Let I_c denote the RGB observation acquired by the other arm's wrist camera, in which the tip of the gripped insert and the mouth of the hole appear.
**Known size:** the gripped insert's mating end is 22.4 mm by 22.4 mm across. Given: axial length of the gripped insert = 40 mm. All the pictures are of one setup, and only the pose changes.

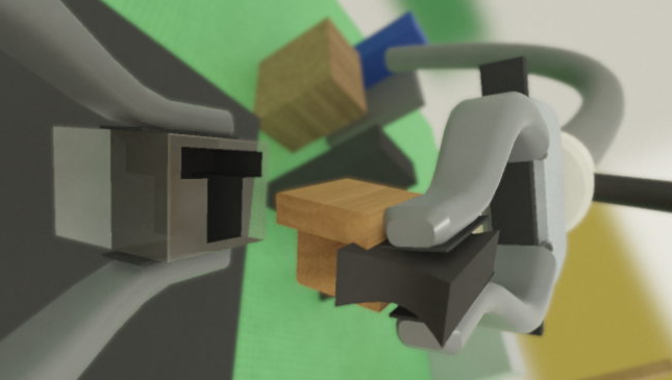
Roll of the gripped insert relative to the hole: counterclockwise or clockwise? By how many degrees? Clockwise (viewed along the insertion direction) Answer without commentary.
Counterclockwise, 6.4°

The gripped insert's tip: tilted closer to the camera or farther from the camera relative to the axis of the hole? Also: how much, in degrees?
Farther, 1.2°

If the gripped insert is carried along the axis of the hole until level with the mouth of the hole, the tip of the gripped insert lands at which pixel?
(228, 216)

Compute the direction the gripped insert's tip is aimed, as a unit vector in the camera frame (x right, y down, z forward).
[-0.90, -0.19, 0.39]

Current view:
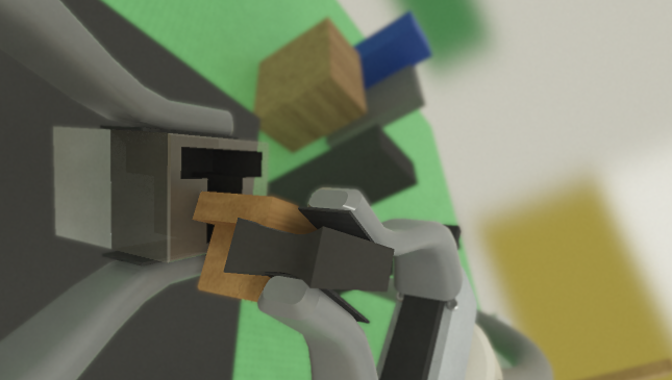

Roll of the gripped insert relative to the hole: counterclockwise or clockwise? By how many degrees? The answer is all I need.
Clockwise, 19.0°

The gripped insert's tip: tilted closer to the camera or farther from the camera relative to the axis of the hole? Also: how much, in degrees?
Farther, 0.6°

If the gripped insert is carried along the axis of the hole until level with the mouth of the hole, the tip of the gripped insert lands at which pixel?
(222, 244)

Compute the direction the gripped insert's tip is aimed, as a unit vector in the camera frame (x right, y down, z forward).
[-0.93, -0.06, 0.36]

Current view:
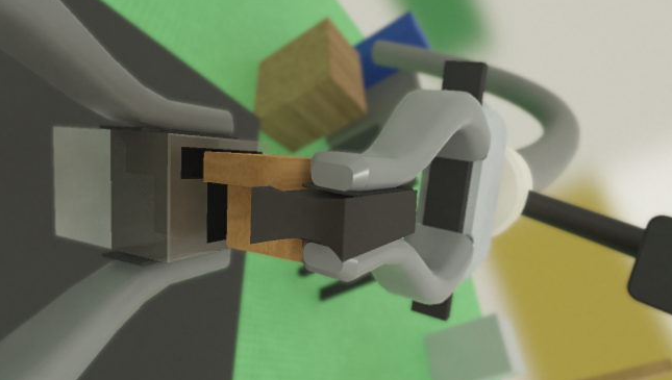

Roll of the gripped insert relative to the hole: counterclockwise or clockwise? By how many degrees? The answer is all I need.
0.0°

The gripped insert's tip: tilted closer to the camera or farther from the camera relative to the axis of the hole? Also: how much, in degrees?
0.0°

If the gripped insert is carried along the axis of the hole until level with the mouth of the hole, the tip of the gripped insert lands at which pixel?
(224, 196)

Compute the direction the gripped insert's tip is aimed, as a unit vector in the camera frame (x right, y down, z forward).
[-0.93, -0.10, 0.36]

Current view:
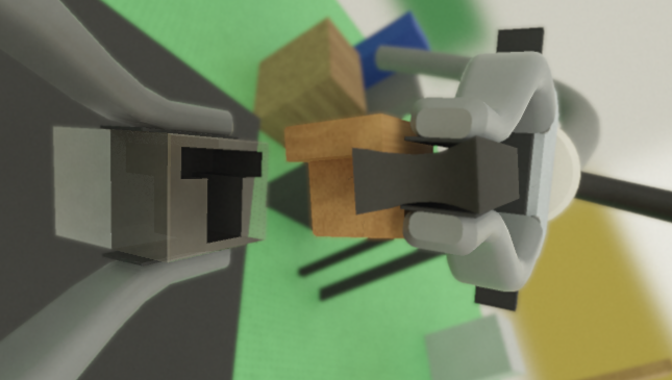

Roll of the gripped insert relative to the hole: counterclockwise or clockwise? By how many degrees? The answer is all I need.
0.0°

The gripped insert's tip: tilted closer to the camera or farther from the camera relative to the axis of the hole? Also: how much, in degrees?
Farther, 4.0°

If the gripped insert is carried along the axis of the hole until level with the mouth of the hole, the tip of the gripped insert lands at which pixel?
(225, 172)

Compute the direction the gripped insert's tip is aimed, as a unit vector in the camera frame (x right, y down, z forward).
[-0.91, 0.03, 0.42]

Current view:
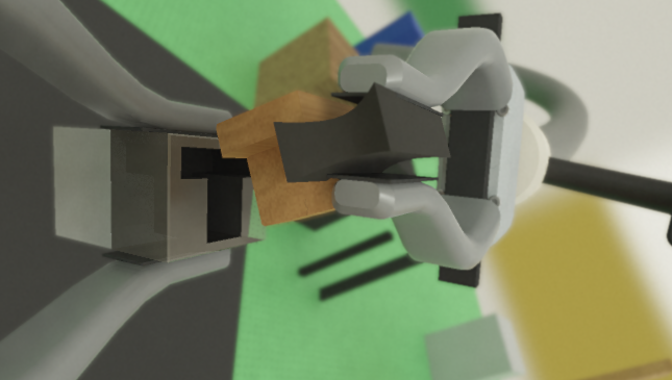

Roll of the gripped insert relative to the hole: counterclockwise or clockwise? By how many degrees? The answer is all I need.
0.0°

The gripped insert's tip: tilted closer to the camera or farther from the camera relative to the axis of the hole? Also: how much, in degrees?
Farther, 2.5°

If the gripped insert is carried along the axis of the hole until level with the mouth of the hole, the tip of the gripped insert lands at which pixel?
(219, 172)

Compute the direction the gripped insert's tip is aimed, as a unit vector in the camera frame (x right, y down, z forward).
[-0.90, 0.22, 0.37]

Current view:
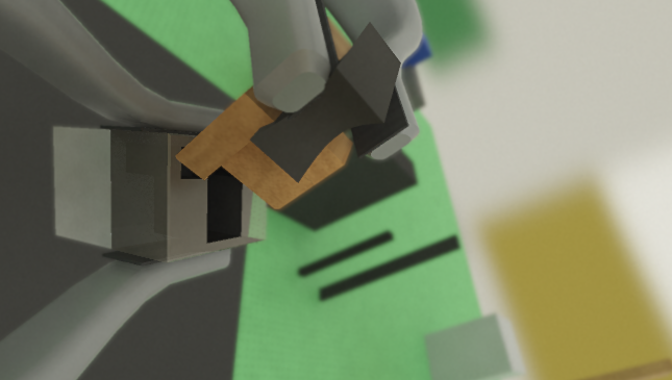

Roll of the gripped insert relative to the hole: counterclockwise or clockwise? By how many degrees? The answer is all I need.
Counterclockwise, 37.8°

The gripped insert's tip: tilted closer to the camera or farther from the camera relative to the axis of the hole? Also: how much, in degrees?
Farther, 6.9°

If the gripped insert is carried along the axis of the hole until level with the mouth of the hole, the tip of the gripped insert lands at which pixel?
(211, 164)

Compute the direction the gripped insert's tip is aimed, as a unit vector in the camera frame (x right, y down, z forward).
[-0.80, 0.46, 0.38]

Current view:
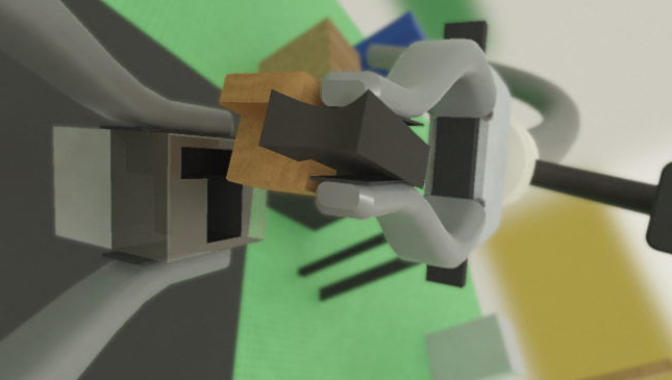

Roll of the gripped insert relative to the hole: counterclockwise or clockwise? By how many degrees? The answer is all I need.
Clockwise, 14.0°

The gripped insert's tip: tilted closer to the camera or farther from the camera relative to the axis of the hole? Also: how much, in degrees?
0.0°

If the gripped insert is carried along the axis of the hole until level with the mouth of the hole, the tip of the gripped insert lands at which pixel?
(226, 138)

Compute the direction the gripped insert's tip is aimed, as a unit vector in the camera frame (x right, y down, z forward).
[-0.93, -0.10, 0.36]

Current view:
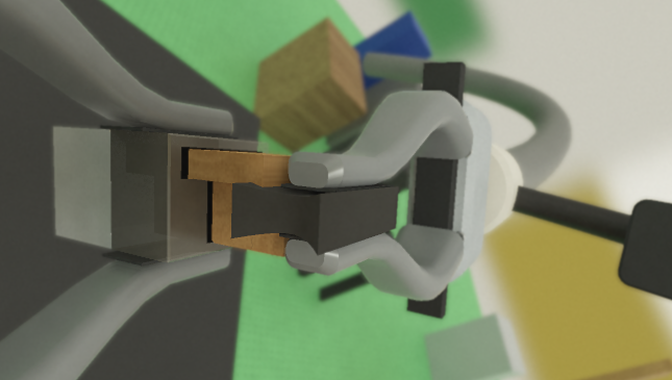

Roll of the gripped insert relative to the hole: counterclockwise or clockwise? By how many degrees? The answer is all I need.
0.0°

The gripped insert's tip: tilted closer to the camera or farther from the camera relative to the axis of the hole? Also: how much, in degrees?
0.0°

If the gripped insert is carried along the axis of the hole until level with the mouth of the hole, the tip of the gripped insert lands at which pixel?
(225, 195)

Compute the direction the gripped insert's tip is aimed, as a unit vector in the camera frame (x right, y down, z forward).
[-0.93, -0.10, 0.36]
